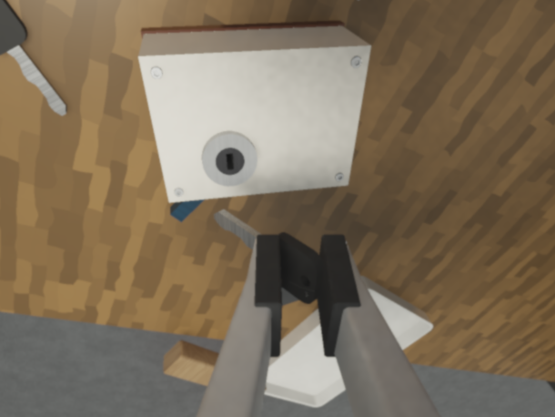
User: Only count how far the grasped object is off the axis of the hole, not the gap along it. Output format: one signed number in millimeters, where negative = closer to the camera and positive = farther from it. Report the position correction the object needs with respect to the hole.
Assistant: -1.5
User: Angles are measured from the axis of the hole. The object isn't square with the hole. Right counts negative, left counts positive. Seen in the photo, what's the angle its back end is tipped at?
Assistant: -33°
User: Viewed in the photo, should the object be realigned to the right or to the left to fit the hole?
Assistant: Right
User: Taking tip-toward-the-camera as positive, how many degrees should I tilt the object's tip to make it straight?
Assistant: -4 degrees
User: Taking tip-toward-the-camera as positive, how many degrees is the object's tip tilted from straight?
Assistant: 4 degrees
